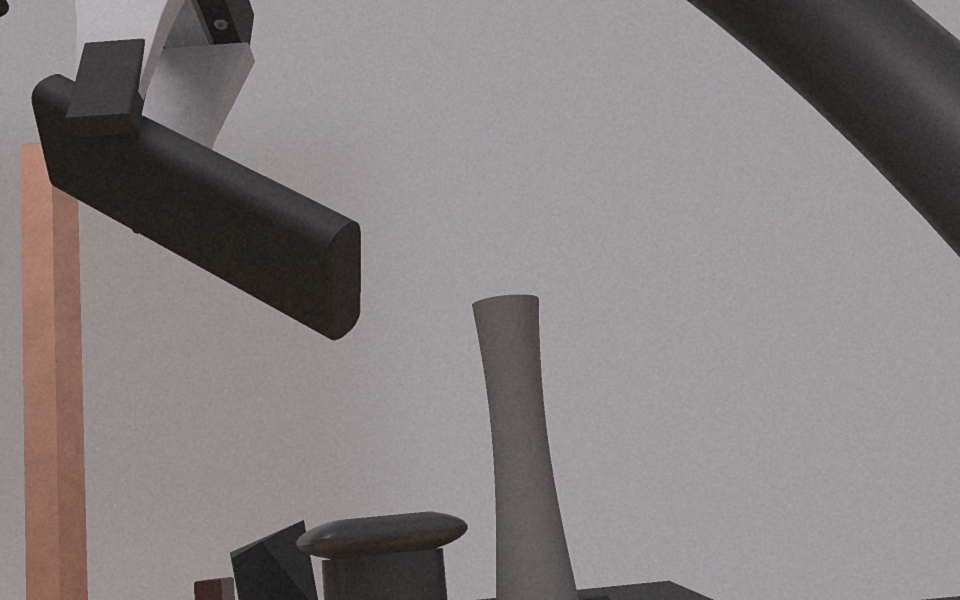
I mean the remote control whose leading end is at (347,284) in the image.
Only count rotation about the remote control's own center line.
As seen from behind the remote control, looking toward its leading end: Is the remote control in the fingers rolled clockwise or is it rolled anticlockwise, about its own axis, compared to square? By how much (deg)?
anticlockwise, 18 deg
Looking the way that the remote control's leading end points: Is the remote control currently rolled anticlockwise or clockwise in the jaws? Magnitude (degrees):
anticlockwise, 18 deg
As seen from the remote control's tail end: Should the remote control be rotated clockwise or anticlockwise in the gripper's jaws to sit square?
clockwise
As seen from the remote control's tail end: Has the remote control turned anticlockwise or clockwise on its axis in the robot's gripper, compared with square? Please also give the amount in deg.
anticlockwise, 18 deg
